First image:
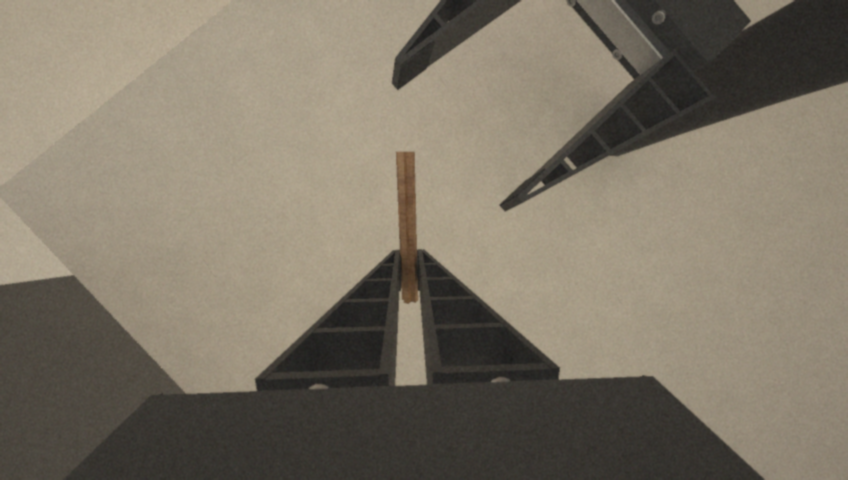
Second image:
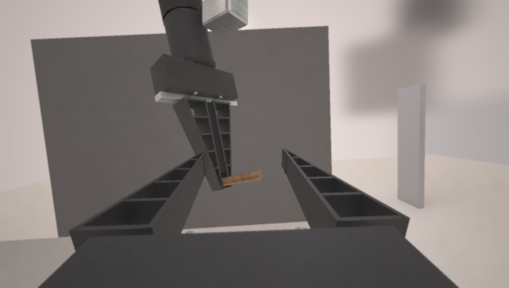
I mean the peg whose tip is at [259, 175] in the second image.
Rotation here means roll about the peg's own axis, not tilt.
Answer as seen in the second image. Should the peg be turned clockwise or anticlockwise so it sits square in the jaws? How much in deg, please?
29.5 degrees anticlockwise

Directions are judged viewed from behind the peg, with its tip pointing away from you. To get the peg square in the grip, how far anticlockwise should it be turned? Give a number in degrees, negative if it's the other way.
-29.5

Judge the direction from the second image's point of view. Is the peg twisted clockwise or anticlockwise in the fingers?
Clockwise
